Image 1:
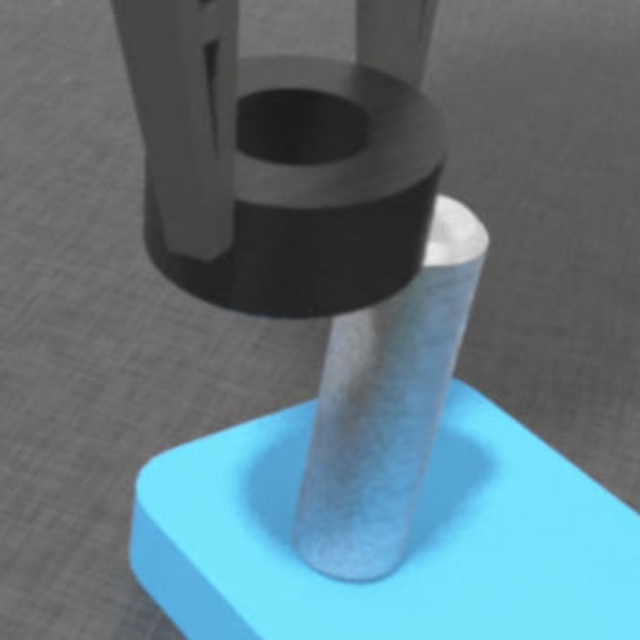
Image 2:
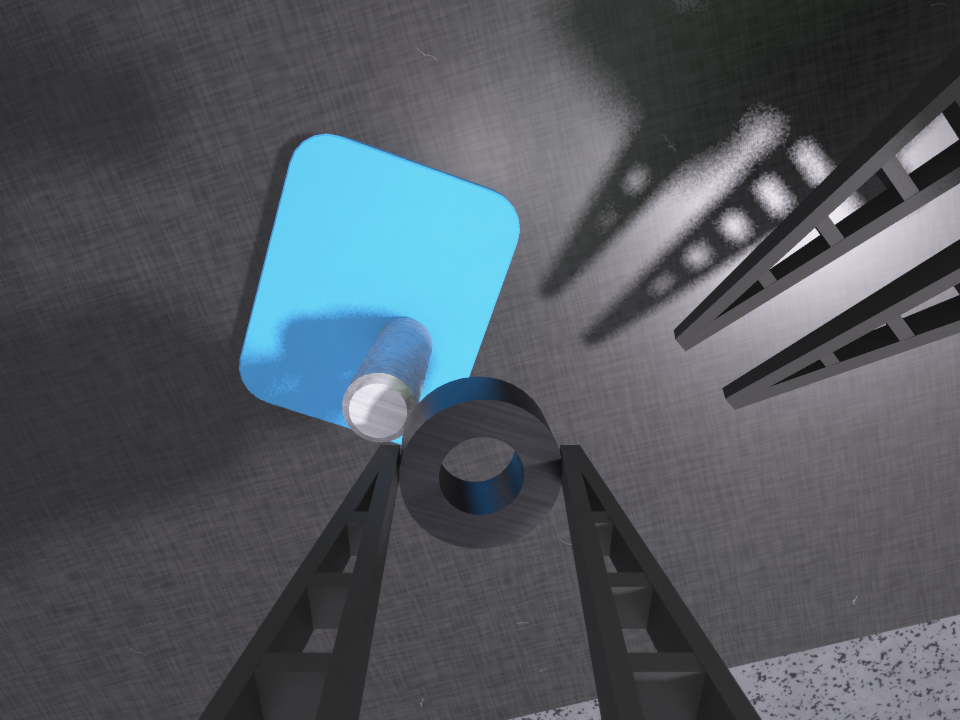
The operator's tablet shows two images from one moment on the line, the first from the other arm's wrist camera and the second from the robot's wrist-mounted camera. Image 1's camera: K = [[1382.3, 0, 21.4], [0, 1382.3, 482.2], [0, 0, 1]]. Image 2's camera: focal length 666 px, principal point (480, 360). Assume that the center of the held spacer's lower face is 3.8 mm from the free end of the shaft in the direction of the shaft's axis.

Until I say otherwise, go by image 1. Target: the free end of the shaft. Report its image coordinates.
(423, 216)

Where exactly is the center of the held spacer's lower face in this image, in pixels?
(283, 236)

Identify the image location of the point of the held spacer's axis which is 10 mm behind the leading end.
(290, 165)

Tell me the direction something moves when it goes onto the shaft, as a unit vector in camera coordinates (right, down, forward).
[-0.02, 0.76, 0.65]

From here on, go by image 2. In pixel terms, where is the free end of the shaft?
(378, 411)

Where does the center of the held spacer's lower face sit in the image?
(476, 446)

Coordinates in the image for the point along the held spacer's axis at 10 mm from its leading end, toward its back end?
(479, 465)

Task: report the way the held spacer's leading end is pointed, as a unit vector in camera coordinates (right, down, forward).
[-0.08, -0.29, 0.95]

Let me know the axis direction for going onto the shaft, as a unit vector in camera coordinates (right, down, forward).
[0.00, -0.29, 0.96]

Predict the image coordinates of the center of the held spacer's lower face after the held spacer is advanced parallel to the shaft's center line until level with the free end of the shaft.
(476, 440)

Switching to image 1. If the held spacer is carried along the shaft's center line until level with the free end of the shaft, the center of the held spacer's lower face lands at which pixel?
(278, 263)

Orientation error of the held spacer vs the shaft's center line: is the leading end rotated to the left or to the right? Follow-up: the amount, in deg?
right, 2°

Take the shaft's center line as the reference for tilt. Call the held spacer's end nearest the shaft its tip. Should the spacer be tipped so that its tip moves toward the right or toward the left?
Its tip should move toward the left.

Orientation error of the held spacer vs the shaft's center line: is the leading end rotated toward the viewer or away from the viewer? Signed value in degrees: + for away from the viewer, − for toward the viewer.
4

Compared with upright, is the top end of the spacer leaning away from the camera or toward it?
toward

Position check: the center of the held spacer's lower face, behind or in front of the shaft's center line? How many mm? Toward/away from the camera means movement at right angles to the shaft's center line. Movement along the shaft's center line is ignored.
in front, 17.5 mm

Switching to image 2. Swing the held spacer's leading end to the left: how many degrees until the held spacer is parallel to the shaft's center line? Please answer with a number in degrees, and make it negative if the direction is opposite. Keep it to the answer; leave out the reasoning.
-5

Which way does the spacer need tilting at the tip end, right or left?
Right
